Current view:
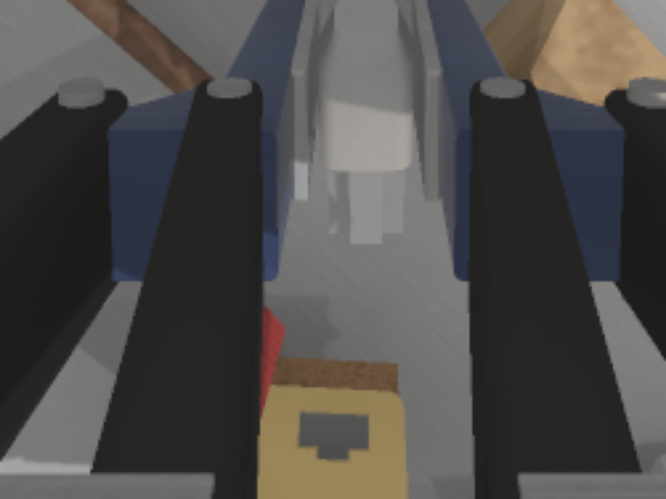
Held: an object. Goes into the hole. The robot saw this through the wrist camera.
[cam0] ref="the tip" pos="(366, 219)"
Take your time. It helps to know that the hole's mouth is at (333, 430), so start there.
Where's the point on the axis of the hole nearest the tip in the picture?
(350, 231)

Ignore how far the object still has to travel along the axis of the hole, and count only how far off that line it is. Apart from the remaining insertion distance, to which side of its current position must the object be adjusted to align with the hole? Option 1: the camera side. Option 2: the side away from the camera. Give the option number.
1

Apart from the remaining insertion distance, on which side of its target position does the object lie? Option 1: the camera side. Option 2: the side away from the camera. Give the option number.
2

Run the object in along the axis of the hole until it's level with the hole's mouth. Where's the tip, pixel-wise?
(348, 417)

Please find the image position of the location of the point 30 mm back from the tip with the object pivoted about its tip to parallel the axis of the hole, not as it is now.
(380, 57)

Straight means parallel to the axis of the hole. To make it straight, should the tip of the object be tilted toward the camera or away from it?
The tip should be tilted 3° toward the camera.

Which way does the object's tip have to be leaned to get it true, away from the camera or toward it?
Toward

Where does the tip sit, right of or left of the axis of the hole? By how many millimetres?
right, 2.3 mm

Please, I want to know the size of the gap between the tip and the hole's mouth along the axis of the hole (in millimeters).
42.8 mm

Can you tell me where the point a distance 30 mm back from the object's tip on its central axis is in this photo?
(366, 61)
